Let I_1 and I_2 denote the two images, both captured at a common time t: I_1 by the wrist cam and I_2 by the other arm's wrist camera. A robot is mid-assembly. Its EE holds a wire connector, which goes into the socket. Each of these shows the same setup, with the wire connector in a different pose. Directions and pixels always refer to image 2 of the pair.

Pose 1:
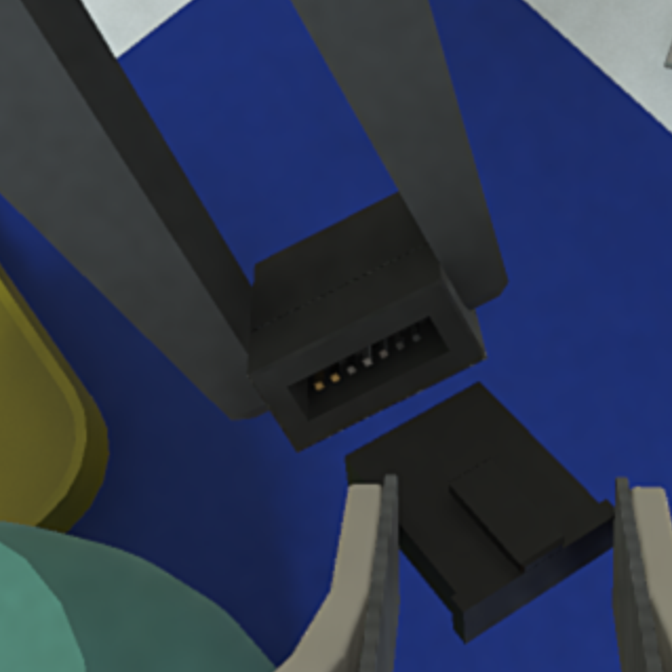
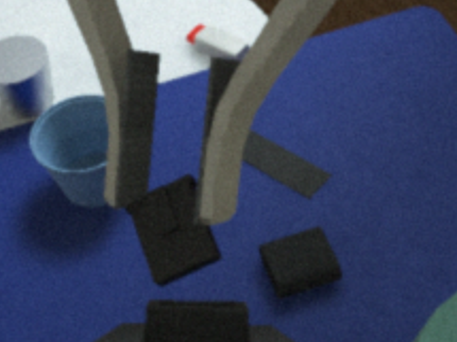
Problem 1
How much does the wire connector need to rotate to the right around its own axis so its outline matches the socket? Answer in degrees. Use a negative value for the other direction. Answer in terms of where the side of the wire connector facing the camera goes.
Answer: 18
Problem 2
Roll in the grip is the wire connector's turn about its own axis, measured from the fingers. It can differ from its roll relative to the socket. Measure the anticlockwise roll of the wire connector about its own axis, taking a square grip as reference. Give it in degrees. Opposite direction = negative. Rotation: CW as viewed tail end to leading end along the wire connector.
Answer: 1
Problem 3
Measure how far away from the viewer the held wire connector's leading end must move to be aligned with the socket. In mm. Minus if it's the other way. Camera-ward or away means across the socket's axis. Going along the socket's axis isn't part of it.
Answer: -5.2
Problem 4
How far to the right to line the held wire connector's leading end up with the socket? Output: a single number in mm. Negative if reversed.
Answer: 2.2

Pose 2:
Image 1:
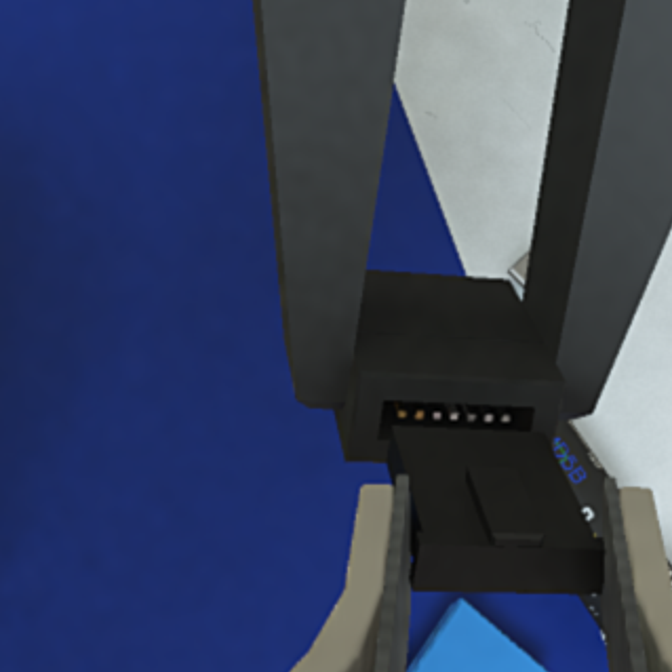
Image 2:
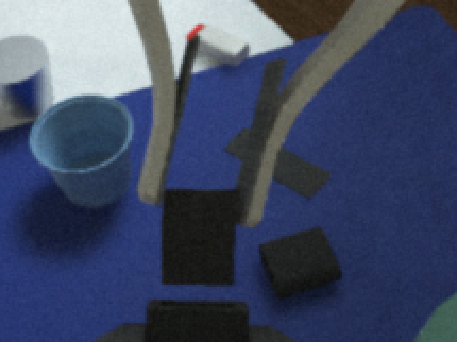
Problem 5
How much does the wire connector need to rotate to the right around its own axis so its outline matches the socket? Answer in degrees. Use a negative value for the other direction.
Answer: 0
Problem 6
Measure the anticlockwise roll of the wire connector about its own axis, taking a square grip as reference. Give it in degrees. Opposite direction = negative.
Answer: -9
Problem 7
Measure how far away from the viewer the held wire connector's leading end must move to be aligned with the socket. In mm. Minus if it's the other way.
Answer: 0.0
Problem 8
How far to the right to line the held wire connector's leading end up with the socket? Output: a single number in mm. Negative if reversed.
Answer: 0.0

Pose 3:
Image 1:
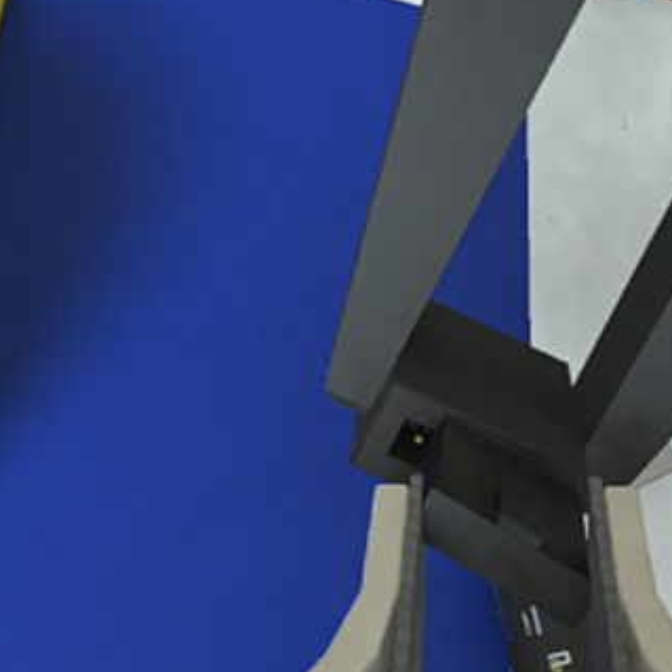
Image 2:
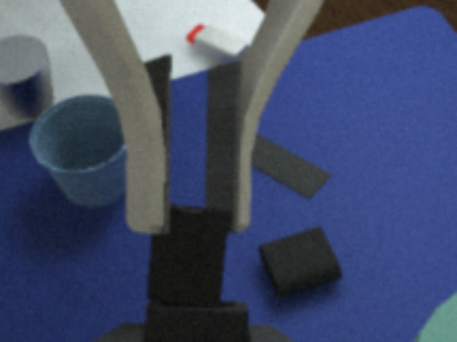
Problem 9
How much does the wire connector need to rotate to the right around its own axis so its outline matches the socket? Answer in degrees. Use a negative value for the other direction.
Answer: 4
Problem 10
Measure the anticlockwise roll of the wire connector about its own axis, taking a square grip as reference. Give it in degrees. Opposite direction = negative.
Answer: -31
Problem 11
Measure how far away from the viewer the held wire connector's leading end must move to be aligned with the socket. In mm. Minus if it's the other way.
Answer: 2.0
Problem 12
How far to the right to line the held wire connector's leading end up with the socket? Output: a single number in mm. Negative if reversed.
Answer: 3.2

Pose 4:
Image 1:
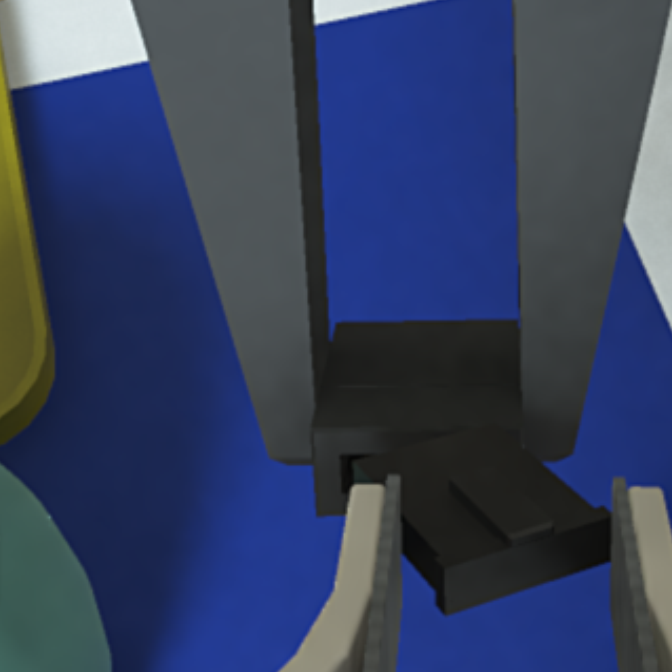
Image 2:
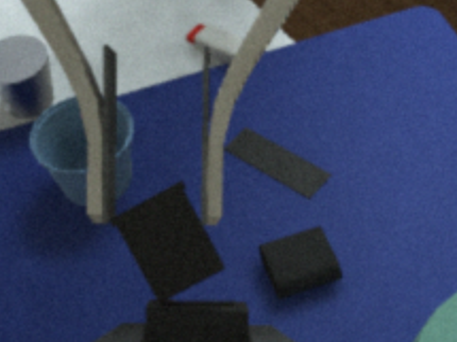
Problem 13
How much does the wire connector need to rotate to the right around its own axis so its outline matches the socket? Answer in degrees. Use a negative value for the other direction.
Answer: 1
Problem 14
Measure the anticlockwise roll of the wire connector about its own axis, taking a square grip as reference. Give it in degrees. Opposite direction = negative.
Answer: 0
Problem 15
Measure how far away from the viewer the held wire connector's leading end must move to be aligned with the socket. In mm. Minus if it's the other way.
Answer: 4.9
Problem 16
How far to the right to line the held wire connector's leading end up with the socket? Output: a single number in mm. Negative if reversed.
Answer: 1.2

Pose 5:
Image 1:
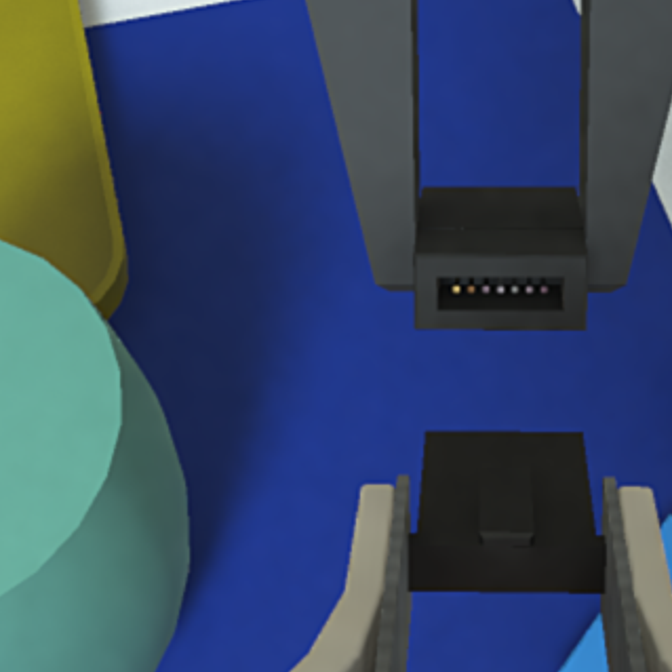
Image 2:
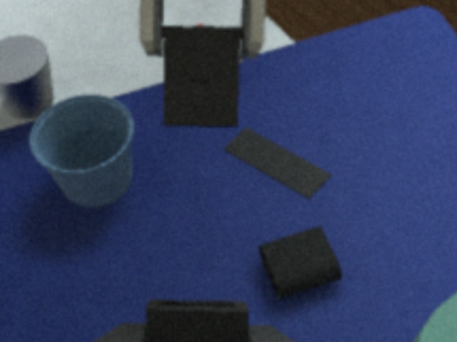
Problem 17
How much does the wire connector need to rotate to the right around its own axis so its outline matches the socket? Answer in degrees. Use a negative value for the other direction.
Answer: 0
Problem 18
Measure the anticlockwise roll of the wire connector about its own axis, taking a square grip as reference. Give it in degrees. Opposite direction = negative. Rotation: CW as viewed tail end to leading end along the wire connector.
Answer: 0
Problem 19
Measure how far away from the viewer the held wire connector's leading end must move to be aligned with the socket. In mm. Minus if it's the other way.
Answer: 0.0
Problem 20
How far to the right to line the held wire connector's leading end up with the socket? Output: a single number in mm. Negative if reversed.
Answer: 0.0

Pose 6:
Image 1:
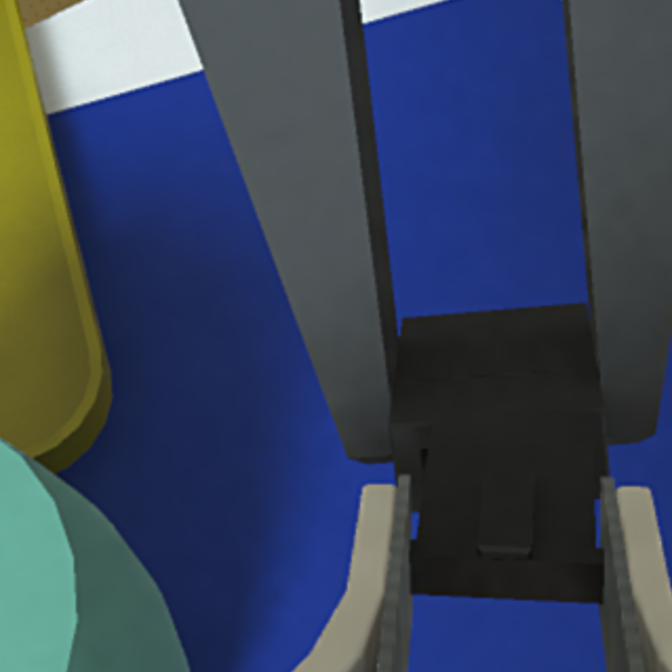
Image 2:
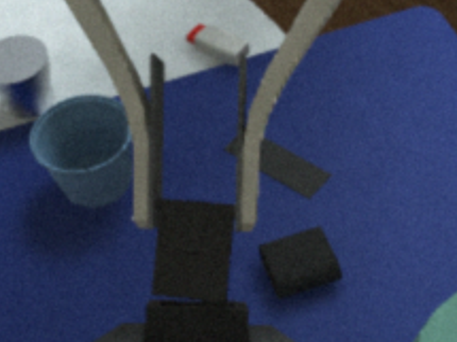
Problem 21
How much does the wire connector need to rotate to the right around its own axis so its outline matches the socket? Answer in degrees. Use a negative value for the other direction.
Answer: 5
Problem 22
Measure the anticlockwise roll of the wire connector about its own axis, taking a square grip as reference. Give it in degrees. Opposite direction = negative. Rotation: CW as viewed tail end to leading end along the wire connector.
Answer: 0
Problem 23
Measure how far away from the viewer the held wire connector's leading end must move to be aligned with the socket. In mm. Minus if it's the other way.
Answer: 5.6
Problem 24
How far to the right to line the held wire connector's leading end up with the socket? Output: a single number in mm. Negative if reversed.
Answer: 1.9
